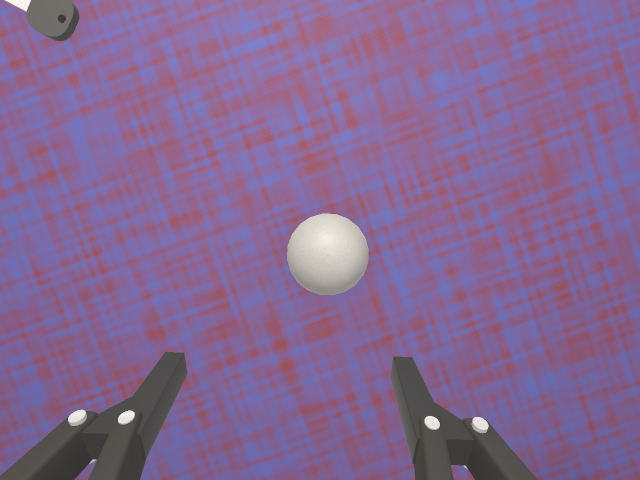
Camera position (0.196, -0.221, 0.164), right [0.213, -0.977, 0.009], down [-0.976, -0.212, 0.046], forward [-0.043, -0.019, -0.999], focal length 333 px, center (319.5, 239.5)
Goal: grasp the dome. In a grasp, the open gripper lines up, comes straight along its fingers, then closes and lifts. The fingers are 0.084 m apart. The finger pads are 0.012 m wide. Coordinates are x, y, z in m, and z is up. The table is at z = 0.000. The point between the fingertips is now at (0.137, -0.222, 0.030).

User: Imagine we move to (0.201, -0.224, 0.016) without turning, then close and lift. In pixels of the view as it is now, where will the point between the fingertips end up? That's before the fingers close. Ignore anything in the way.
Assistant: (327, 215)

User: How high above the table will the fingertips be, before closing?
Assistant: 0.016 m

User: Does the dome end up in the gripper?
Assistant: No.
